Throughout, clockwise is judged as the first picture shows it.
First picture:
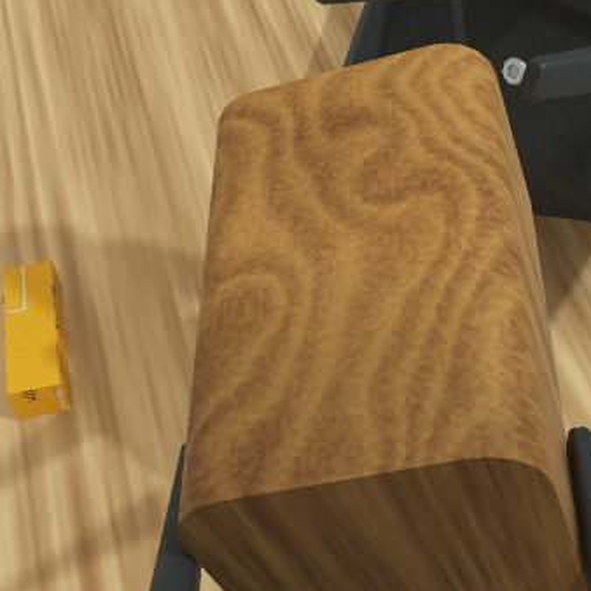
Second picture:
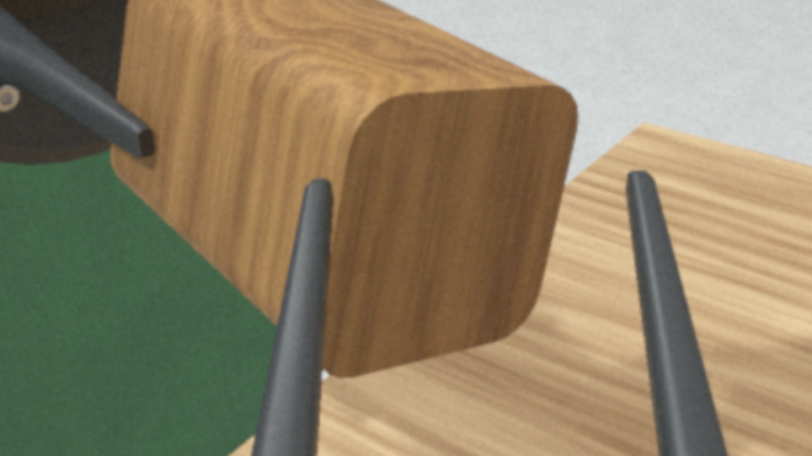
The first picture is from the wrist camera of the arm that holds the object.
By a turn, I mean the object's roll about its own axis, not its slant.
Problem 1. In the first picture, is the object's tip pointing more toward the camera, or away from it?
Away
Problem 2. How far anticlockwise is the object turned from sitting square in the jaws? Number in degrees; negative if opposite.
15.2
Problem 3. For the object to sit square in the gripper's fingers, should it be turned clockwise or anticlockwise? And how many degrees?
Clockwise, 15.2°
